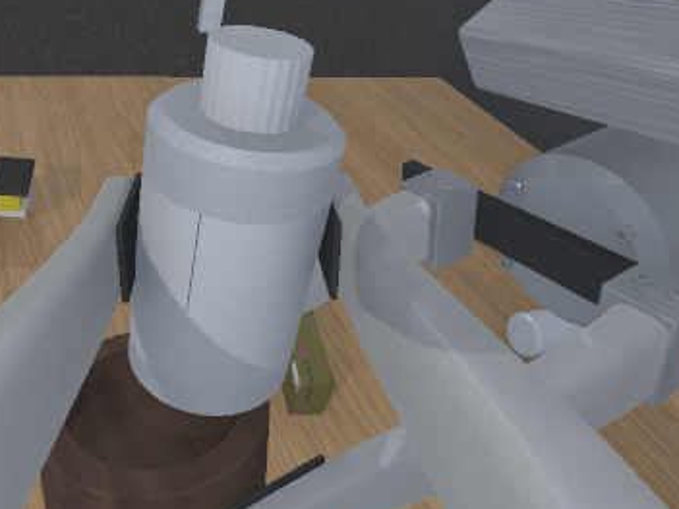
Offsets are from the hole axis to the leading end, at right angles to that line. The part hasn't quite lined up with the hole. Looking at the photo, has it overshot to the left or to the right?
It has overshot to the right.
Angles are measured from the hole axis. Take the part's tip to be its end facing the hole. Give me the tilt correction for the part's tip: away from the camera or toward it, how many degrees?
Toward the camera, 7°
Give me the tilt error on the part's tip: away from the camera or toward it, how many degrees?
Away from the camera, 7°
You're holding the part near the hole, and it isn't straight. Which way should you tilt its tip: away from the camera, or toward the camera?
toward
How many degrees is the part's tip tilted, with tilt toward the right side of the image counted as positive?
-7°
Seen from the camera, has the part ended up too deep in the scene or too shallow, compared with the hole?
Too deep
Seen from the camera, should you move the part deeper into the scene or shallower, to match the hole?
Shallower
